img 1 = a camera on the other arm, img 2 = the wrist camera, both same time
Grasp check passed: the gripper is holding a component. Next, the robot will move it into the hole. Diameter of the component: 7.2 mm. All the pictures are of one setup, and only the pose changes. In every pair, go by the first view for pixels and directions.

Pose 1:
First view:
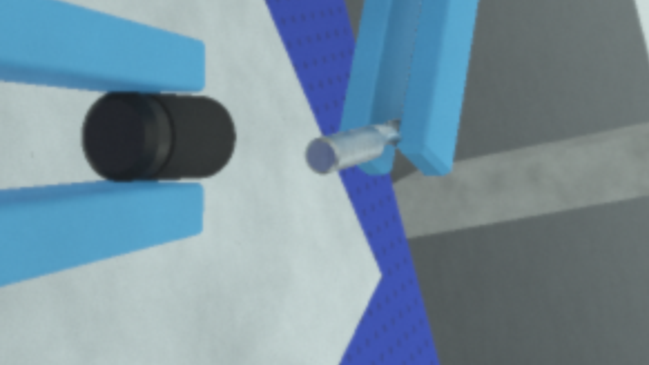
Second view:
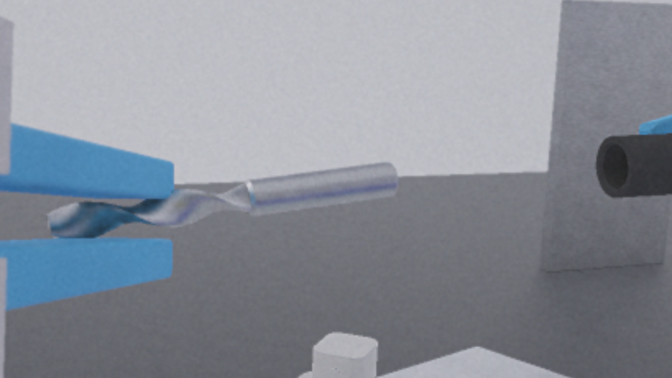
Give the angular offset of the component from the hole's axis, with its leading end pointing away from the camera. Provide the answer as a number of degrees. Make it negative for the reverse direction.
-5

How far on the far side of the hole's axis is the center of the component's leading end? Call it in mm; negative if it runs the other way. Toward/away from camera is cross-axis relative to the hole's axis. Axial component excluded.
0.1

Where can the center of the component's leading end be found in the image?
(321,156)

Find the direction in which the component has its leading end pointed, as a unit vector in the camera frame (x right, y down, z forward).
[-0.35, 0.05, -0.93]

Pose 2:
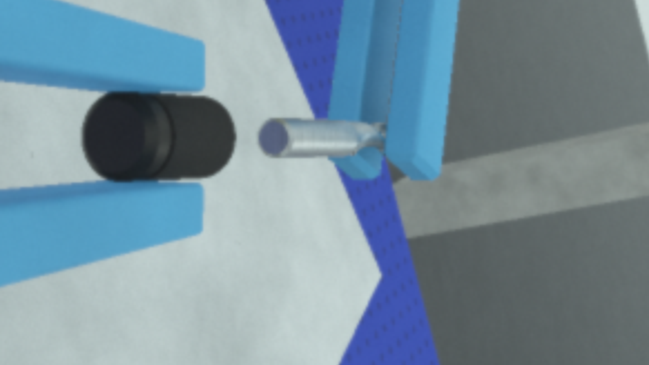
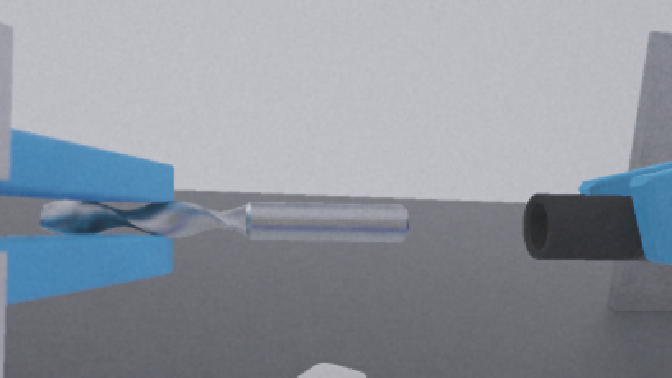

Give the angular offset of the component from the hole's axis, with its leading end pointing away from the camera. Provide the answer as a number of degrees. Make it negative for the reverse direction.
0

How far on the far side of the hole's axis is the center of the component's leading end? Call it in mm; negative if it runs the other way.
0.0

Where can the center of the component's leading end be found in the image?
(273,137)

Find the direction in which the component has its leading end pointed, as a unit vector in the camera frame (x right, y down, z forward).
[-0.43, -0.03, -0.90]

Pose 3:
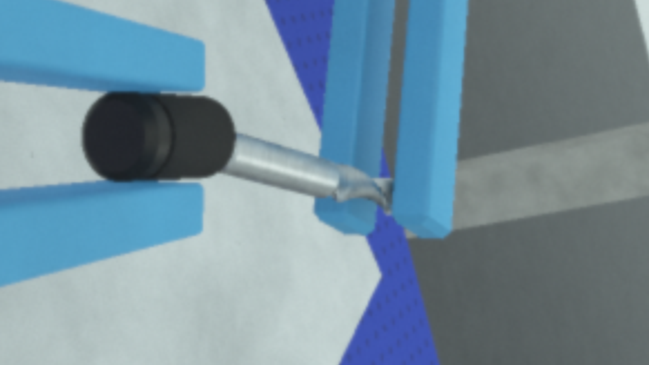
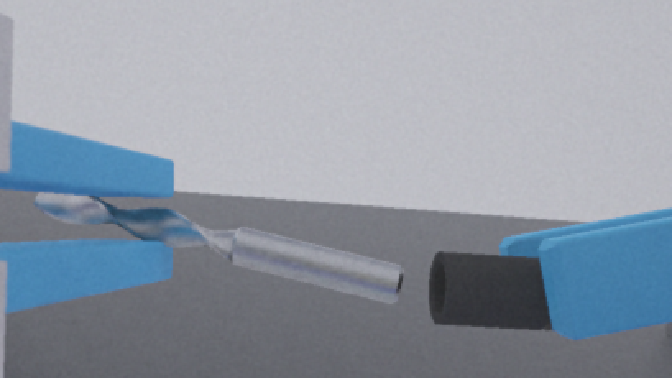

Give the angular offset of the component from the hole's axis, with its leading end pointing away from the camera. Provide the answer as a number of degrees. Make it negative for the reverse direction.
10

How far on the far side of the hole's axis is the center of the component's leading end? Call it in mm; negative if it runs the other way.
0.1

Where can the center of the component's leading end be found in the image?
(217,149)

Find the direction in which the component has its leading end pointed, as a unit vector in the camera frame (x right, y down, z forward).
[-0.58, -0.20, -0.79]

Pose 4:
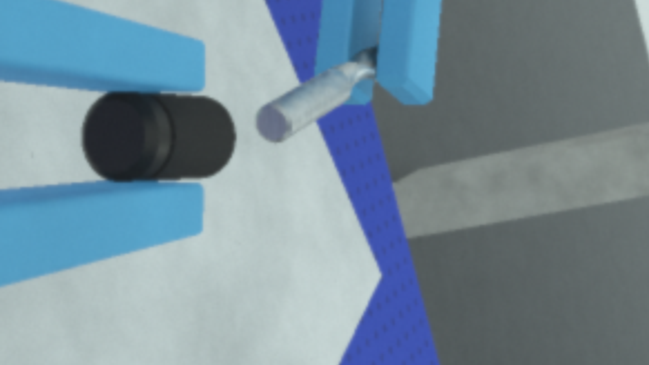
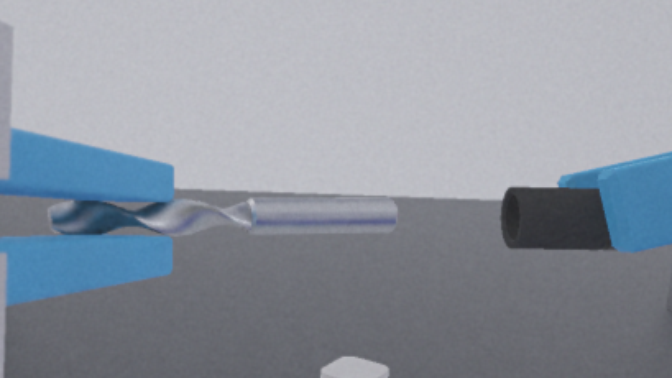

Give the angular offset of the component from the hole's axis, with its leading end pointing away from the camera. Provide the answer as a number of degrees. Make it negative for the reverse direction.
-2

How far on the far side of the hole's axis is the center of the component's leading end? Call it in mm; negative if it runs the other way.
0.0

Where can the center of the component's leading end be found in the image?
(271,124)

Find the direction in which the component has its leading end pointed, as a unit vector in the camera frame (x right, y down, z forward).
[-0.39, 0.22, -0.89]
